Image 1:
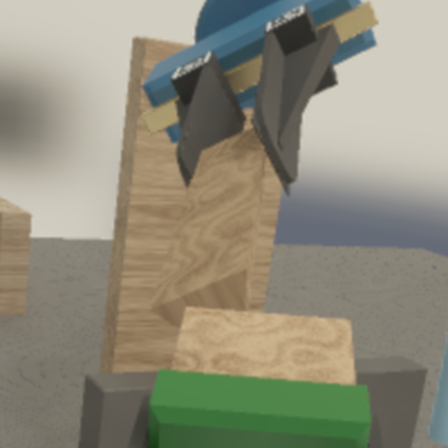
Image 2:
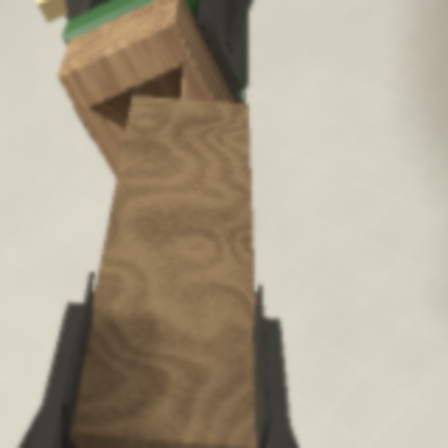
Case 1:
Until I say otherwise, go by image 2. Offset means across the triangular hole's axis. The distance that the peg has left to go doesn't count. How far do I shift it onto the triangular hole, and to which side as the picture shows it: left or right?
8.6 mm to the left

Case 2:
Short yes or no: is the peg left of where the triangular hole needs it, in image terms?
No

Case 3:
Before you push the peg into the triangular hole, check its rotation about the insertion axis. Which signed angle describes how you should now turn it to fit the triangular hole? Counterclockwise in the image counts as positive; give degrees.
+30°

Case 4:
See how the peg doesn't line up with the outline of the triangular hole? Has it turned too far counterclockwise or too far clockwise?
clockwise

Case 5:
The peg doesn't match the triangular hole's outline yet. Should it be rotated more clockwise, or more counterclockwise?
It should be rotated more counterclockwise.

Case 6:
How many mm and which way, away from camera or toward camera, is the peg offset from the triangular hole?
7.9 mm toward the camera.

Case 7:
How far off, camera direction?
7.9 mm too close to the camera.
